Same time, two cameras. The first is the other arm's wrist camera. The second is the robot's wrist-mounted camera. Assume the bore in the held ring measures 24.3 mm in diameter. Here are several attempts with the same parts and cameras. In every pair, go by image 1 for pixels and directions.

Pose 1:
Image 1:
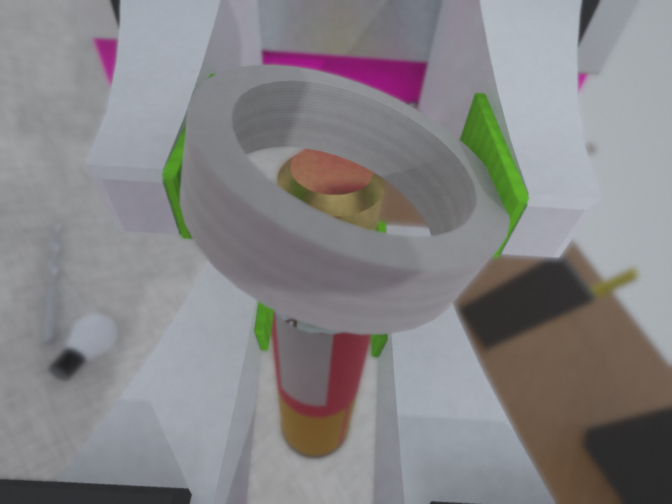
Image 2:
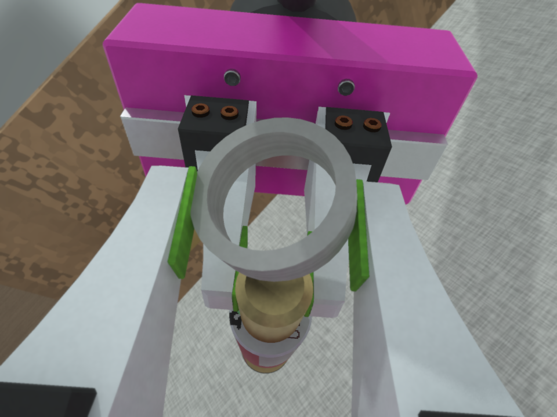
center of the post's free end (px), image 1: (332, 167)
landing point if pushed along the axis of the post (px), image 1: (330, 245)
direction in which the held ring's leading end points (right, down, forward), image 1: [-0.33, 0.68, 0.65]

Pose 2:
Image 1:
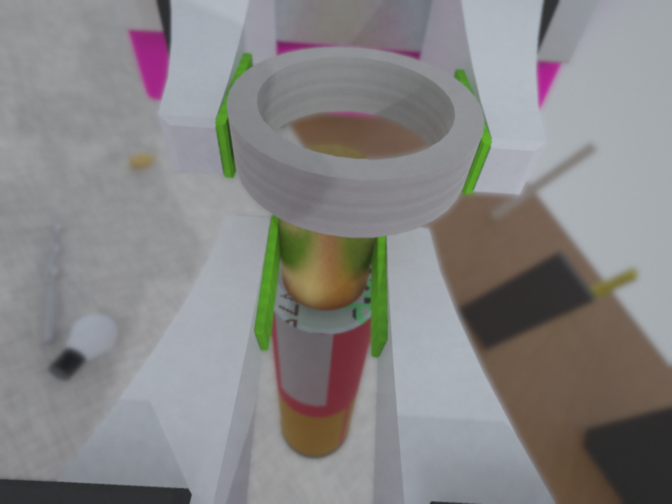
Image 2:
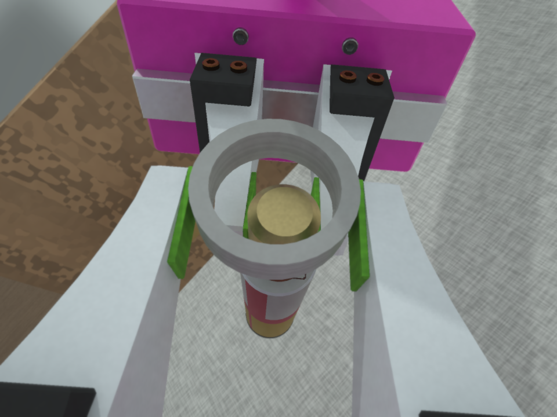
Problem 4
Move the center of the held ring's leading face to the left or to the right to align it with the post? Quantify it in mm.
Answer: left, 2 mm
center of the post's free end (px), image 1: (332, 167)
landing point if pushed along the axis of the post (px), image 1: (349, 168)
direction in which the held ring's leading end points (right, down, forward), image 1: [-0.06, 0.66, 0.75]

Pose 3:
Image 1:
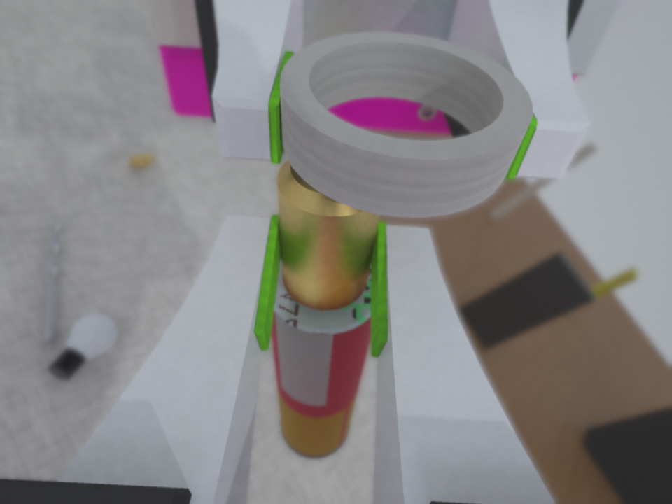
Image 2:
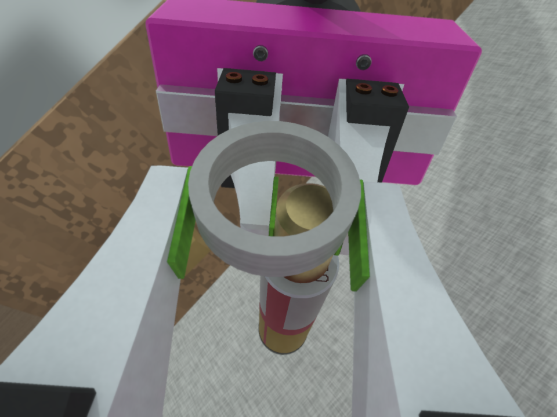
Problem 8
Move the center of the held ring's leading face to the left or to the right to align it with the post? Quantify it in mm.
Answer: left, 8 mm
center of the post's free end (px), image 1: (332, 167)
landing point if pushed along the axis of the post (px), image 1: (390, 160)
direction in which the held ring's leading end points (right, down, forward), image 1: [-0.06, 0.65, 0.76]
